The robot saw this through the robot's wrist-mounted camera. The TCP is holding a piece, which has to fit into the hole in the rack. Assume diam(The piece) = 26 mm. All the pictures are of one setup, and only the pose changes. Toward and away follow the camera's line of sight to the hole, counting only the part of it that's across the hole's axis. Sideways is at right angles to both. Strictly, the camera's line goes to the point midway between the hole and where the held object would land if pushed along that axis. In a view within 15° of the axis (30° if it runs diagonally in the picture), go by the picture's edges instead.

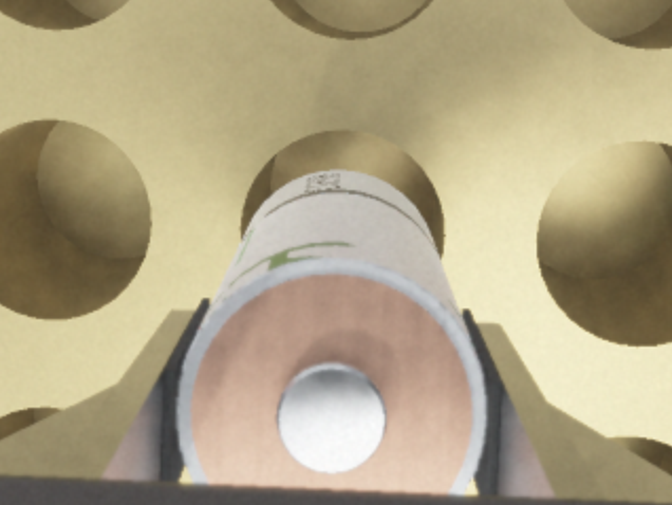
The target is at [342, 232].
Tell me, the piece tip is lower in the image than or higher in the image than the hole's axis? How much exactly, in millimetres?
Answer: 2.6 mm lower
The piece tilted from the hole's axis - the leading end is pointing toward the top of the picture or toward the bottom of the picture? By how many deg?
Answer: 1° down
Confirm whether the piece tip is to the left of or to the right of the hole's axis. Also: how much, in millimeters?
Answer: 0.1 mm left
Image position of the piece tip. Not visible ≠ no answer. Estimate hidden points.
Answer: [337, 268]

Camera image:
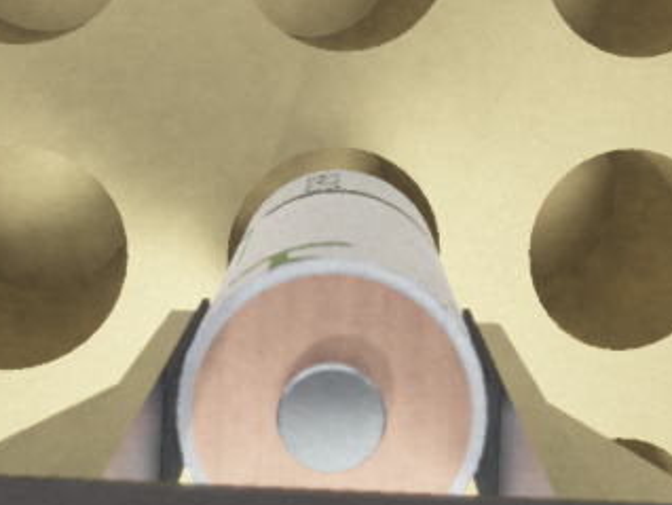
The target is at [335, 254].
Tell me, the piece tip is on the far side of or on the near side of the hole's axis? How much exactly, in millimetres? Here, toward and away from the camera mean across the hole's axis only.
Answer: 1.0 mm to the far side
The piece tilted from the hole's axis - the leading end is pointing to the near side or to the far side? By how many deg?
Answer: 7° to the far side
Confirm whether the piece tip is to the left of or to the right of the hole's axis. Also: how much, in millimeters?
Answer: 0.7 mm left
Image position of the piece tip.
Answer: [337, 268]

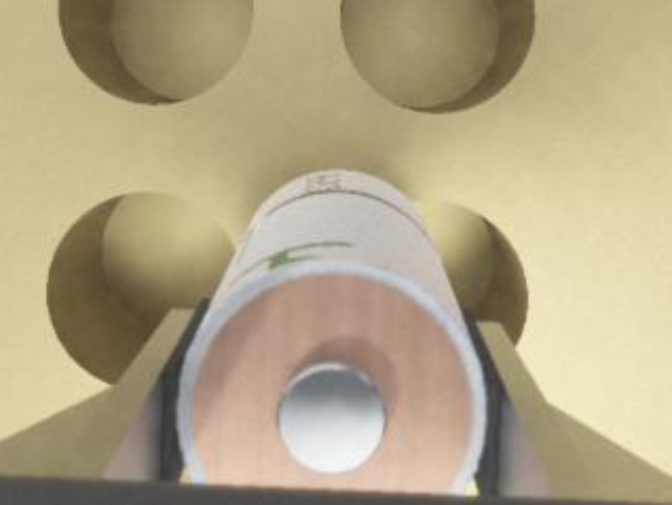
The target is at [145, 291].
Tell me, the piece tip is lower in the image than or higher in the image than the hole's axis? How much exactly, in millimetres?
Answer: 6.1 mm higher
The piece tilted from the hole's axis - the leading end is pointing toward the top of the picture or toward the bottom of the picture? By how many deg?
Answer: 3° up
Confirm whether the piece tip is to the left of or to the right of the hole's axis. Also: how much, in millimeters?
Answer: 28.1 mm right
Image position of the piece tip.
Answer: [337, 268]

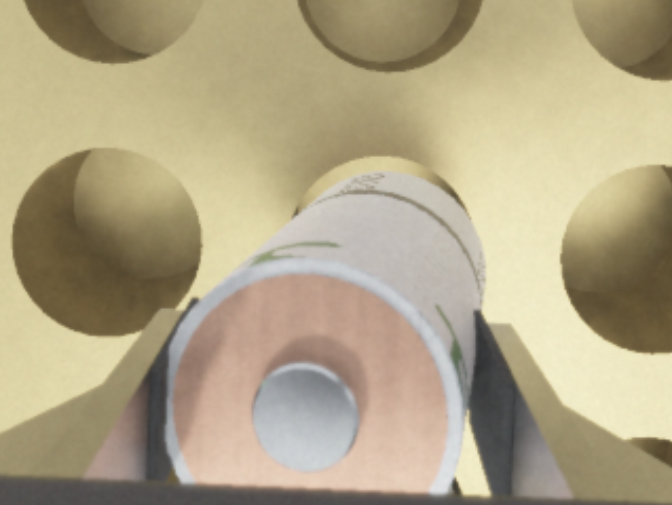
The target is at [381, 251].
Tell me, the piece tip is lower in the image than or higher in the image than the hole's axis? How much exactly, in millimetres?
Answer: 2.4 mm higher
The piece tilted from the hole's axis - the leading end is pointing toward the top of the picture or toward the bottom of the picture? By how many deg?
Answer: 0°
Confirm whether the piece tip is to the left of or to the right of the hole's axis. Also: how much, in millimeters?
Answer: 0.1 mm right
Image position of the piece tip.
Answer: [386, 269]
